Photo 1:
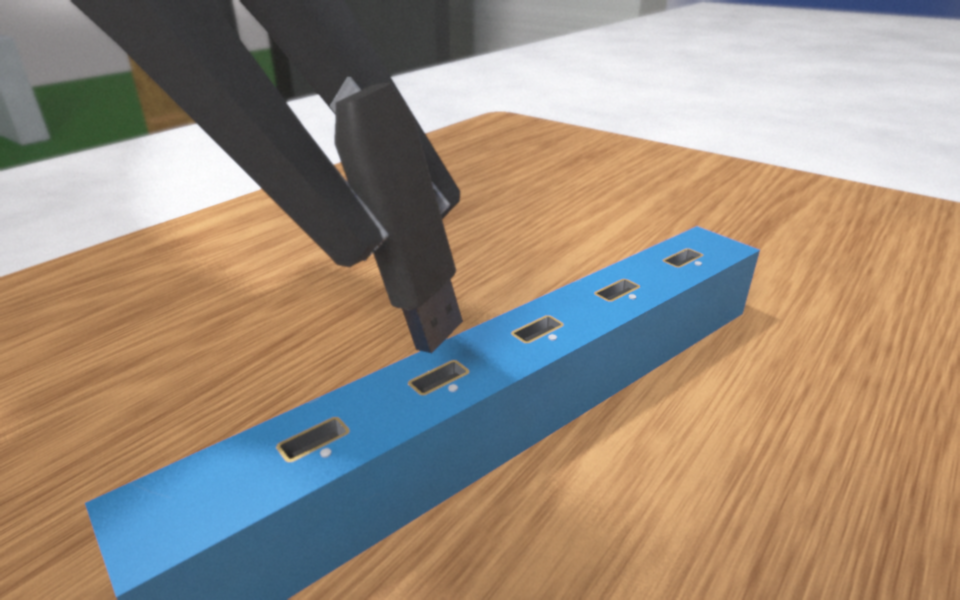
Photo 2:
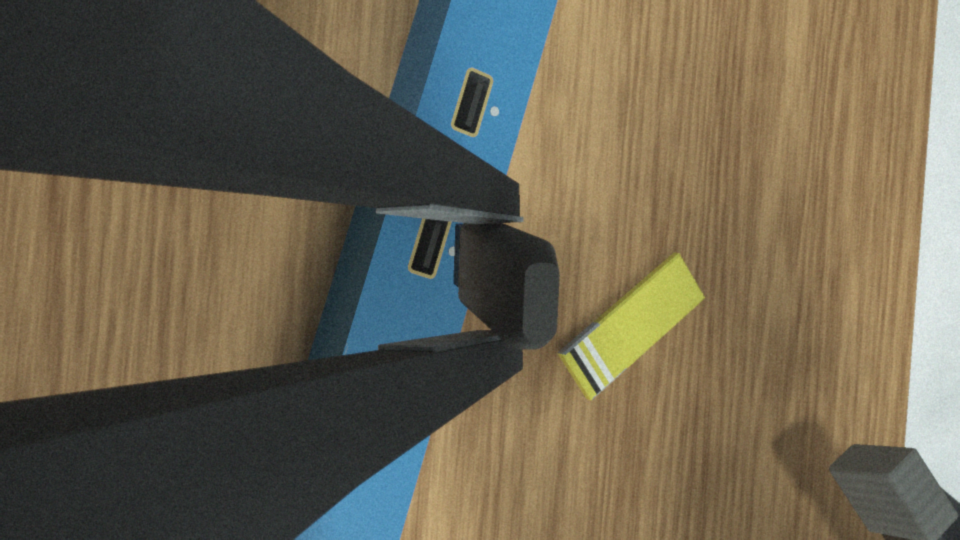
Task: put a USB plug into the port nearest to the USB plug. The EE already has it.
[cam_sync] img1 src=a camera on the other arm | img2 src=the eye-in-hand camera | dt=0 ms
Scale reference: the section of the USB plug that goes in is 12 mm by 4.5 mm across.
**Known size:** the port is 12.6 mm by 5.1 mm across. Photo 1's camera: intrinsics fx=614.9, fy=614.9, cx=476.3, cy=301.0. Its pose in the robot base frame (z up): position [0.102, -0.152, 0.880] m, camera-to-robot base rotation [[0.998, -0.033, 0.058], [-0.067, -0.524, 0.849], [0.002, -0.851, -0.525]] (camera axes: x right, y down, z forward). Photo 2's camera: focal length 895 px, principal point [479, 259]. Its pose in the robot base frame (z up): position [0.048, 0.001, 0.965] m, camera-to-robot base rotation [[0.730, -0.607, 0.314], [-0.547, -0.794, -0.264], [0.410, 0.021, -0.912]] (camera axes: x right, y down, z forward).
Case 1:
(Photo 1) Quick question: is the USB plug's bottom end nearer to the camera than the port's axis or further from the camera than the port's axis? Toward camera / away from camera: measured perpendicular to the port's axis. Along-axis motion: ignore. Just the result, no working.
nearer
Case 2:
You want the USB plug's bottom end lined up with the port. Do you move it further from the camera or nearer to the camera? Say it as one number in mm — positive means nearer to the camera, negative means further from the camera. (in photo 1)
-2.9
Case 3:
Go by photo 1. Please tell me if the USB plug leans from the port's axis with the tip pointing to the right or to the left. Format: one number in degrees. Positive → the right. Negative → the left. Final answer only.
+13
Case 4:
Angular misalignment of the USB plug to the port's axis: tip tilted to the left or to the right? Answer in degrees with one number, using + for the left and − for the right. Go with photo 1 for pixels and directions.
-13
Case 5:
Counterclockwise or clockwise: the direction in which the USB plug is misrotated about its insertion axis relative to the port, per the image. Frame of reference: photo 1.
counterclockwise
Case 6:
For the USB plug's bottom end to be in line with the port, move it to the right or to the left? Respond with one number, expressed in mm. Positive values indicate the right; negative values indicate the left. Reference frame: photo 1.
-0.6
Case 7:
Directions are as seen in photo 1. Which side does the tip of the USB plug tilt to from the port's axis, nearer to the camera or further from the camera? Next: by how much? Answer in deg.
2° nearer
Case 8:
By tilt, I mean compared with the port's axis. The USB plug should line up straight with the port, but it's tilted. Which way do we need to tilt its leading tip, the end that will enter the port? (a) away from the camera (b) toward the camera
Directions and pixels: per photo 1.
a
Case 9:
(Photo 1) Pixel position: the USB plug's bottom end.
[440, 336]
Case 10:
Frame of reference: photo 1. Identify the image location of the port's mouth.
[439, 377]
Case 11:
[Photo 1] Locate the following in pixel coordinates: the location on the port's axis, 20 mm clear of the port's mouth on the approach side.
[436, 303]
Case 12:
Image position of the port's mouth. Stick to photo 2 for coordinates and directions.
[429, 243]
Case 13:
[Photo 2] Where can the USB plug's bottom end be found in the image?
[465, 253]
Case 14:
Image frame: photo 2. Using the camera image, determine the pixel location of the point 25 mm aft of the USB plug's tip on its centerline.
[495, 273]
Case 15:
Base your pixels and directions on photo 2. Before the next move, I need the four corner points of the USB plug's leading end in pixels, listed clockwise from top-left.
[455, 223], [477, 223], [475, 284], [453, 284]
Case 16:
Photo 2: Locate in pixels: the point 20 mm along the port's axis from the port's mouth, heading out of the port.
[468, 244]
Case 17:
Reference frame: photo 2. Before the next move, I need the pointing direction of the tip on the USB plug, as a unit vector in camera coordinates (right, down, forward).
[-0.22, -0.14, 0.97]
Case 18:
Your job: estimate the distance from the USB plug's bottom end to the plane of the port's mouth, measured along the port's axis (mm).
13.5
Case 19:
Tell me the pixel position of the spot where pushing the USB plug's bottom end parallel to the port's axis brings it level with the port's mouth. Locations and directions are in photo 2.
[439, 252]
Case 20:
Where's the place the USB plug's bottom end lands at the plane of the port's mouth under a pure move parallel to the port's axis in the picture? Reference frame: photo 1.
[441, 385]
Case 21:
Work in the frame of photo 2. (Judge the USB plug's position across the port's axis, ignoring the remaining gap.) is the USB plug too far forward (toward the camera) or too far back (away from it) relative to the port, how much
too far back, 2.3 mm
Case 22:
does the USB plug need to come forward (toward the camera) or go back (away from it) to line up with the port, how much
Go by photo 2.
forward, 2.3 mm
